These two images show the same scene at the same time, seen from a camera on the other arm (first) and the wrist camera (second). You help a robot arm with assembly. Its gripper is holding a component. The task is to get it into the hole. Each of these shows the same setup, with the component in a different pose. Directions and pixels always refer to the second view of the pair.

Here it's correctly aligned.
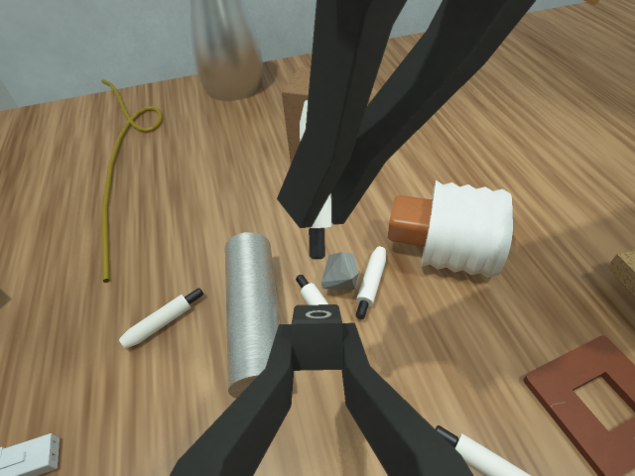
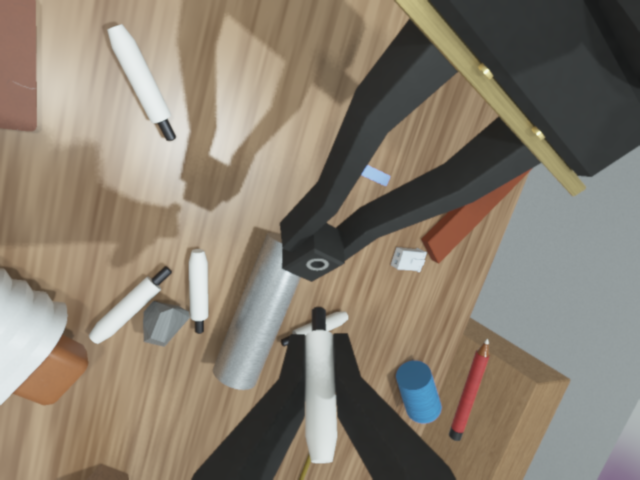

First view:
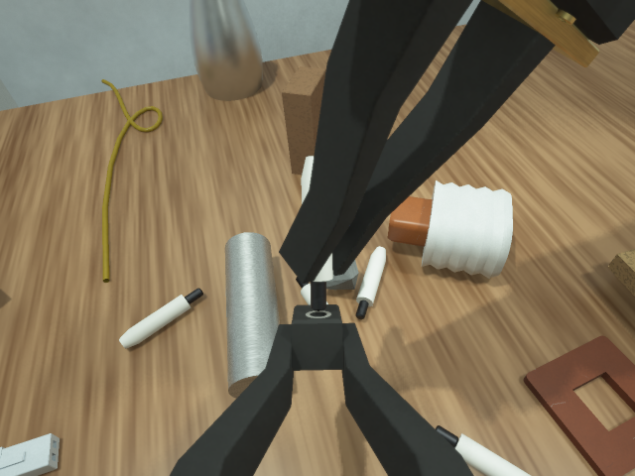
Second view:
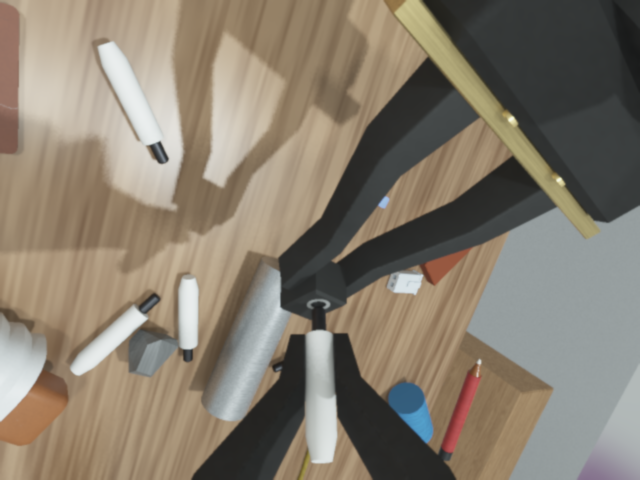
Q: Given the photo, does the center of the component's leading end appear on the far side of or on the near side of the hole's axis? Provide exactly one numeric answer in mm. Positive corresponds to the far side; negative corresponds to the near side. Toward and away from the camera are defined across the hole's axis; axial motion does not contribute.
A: -0.2
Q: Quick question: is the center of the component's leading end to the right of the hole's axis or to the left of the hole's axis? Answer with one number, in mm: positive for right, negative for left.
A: 0.0
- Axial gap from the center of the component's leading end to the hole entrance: 1.8 mm

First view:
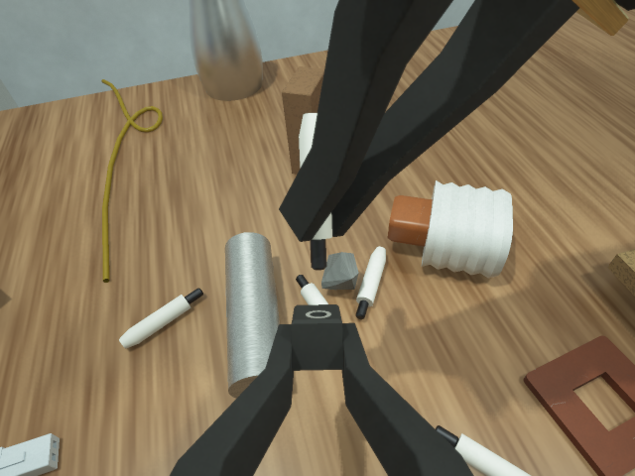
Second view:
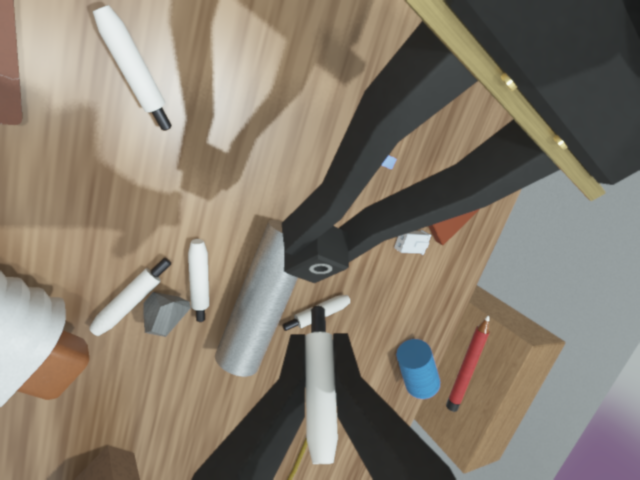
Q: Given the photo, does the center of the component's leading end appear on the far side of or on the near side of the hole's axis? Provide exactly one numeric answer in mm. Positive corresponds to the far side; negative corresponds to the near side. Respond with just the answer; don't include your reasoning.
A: 0.7
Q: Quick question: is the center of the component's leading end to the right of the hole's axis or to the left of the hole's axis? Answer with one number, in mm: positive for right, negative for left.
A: -1.4
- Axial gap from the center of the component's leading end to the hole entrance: 15.7 mm

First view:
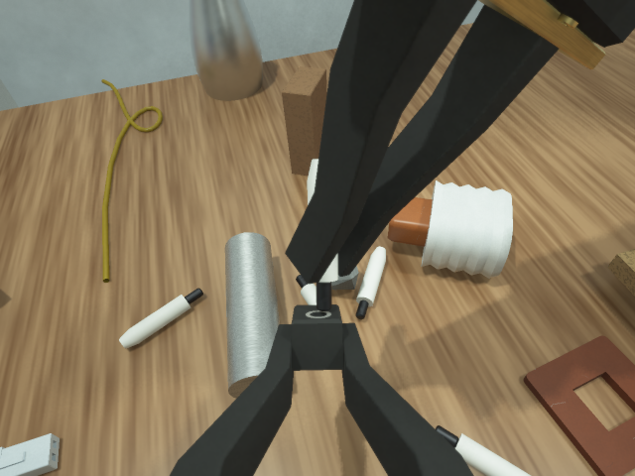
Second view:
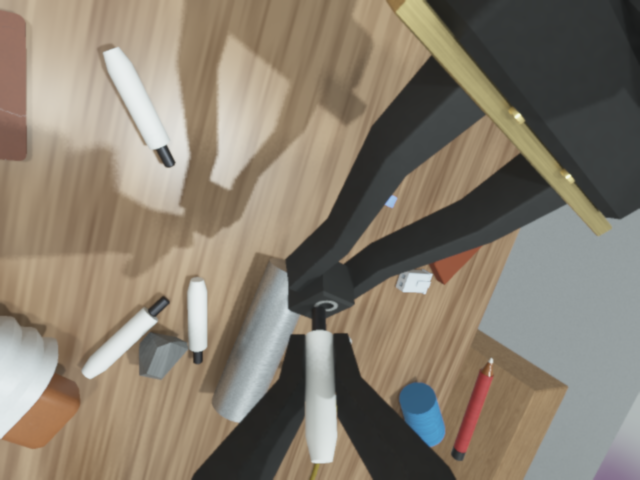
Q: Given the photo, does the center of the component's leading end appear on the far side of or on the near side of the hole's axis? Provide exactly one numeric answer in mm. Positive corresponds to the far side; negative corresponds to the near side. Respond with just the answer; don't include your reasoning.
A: 0.0
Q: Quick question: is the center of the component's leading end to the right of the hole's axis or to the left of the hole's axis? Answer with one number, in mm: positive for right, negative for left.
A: -2.9
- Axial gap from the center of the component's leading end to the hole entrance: 1.0 mm

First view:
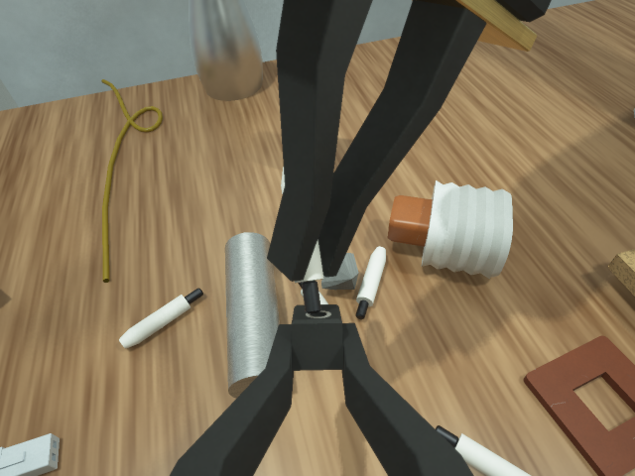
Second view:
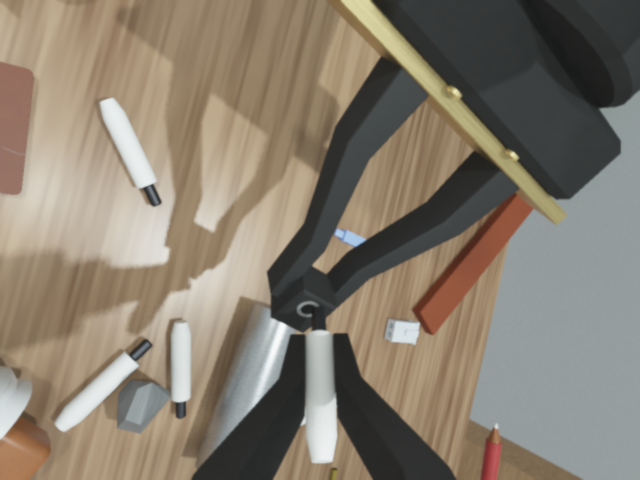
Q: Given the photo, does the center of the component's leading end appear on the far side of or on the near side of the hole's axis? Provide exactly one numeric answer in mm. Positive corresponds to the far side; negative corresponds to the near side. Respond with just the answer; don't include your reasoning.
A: -1.7
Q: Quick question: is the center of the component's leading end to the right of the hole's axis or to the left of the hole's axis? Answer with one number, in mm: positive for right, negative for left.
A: 3.9
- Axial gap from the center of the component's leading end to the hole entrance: 1.6 mm

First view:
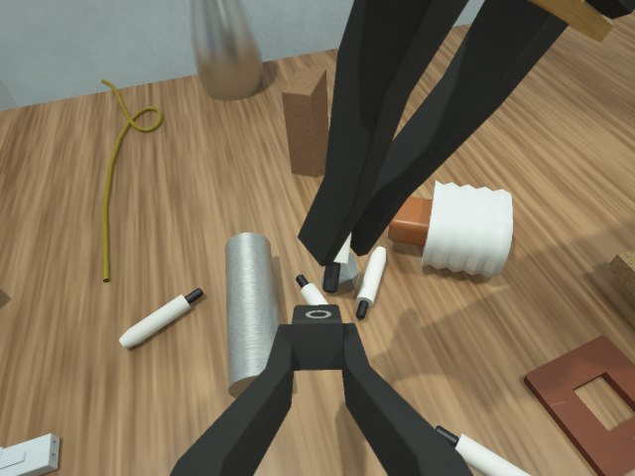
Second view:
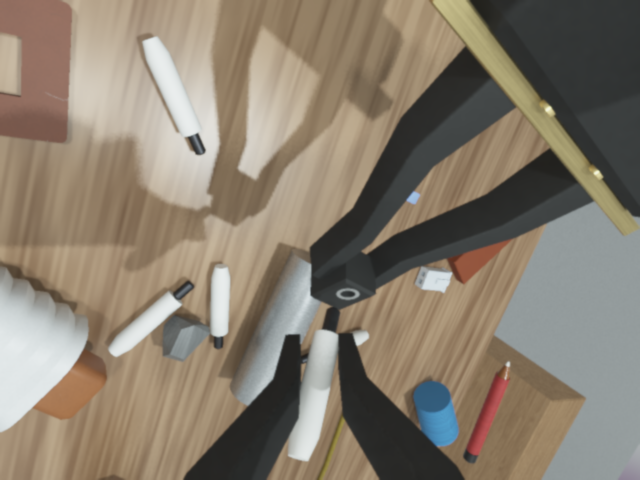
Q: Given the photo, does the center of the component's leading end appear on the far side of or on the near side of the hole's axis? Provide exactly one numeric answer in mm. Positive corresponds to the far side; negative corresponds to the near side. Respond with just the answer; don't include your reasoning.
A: -0.6
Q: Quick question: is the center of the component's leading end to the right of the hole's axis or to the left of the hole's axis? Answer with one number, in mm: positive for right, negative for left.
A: -5.3
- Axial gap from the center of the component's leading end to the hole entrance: 6.9 mm
